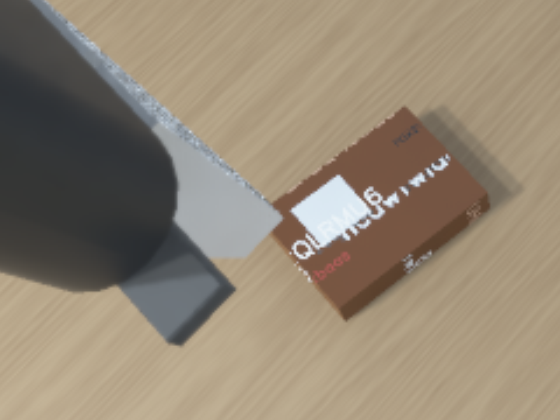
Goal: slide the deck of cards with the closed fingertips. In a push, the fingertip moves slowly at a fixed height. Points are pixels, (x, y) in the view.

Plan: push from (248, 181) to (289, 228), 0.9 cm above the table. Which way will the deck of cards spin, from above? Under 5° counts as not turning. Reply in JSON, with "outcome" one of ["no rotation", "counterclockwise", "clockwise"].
{"outcome": "counterclockwise"}
